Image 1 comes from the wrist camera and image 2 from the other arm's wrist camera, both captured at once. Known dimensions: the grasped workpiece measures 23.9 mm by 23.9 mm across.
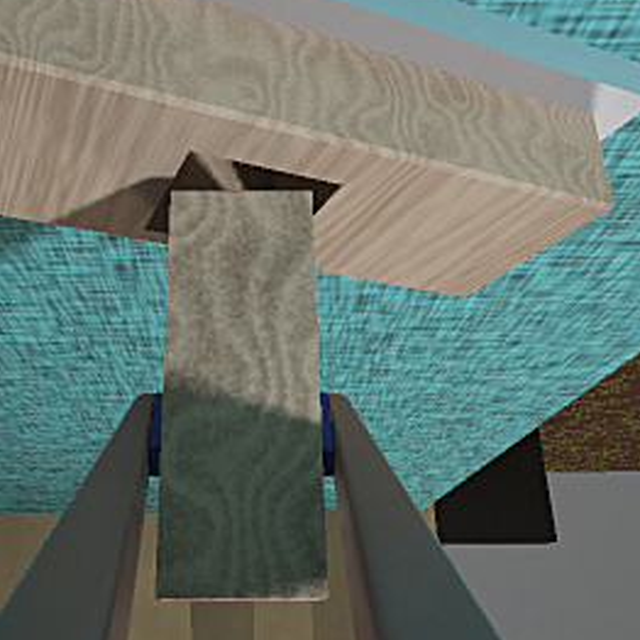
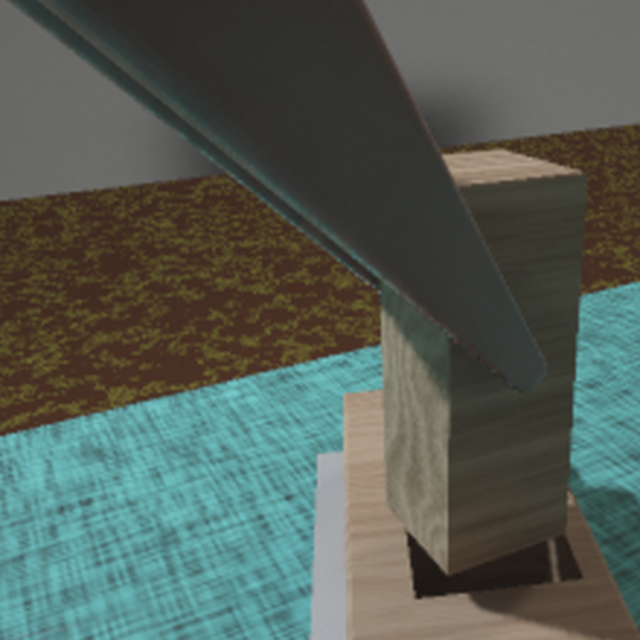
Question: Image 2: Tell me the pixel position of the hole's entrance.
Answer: (486, 537)

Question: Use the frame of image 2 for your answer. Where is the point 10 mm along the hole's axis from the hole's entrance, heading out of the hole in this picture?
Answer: (485, 491)

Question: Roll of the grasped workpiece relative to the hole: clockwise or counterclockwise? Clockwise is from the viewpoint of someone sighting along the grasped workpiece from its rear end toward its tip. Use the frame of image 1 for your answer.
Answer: counterclockwise

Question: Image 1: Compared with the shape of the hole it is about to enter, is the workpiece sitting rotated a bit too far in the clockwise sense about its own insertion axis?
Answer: No

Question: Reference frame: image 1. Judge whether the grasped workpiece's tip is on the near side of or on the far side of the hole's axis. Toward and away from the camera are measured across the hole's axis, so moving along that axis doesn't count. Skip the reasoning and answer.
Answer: near side

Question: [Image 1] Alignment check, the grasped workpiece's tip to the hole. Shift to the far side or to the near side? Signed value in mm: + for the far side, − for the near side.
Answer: 2

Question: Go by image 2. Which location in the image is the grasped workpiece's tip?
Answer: (473, 520)

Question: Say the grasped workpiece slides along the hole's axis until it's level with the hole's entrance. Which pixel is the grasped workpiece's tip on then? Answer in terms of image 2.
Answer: (474, 540)

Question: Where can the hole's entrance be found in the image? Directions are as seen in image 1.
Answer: (238, 208)

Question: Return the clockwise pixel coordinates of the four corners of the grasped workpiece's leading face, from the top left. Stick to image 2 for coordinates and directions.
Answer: (385, 506), (494, 473), (565, 534), (448, 577)

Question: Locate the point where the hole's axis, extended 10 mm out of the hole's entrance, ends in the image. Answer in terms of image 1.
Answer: (238, 255)

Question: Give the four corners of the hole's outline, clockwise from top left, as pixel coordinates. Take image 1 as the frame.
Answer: (189, 150), (343, 185), (276, 253), (143, 229)

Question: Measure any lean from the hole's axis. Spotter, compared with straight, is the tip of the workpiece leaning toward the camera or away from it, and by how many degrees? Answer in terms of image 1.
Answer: Toward the camera, 2°

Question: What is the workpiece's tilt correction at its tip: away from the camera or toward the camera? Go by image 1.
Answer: The tip needs 2° away from the camera.

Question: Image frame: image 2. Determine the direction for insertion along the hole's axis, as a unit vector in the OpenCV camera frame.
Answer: [0.02, 0.93, 0.36]

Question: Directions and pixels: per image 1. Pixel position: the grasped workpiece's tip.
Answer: (241, 222)

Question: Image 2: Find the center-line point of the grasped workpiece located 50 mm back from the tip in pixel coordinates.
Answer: (477, 256)

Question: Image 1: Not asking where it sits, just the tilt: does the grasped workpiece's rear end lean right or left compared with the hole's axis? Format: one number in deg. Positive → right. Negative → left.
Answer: 0

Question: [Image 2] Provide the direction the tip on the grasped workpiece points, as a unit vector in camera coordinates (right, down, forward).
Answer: [-0.02, 0.94, 0.35]

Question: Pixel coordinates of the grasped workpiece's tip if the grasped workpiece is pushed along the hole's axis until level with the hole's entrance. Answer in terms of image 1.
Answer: (241, 202)

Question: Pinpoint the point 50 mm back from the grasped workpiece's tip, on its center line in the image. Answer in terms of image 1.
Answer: (241, 502)
